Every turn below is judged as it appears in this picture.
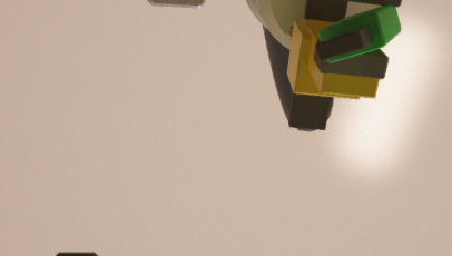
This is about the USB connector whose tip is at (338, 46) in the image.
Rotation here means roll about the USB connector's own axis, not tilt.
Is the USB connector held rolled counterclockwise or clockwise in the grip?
counterclockwise

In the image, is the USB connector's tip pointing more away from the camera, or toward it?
toward
